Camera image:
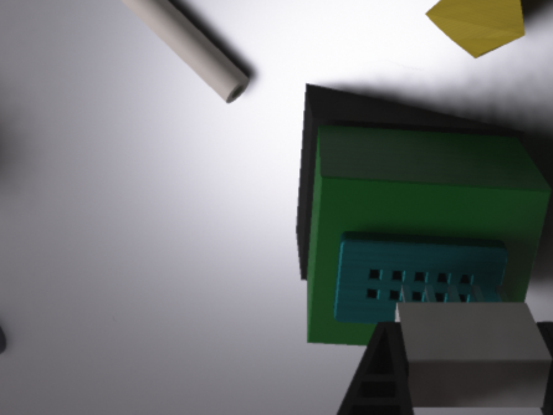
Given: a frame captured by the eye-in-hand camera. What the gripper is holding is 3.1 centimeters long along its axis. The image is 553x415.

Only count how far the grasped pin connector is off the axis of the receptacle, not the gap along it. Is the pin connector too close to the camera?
No.

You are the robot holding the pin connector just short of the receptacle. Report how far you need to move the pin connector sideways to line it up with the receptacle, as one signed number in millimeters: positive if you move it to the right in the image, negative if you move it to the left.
-6 mm

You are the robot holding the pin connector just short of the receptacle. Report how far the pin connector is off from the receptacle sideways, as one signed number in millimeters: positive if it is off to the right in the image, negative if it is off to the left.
+6 mm

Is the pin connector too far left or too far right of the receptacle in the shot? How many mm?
Right, 6 mm

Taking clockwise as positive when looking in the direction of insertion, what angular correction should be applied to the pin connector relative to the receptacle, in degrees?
3.8°

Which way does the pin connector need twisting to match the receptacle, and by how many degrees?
Clockwise, 3.8°
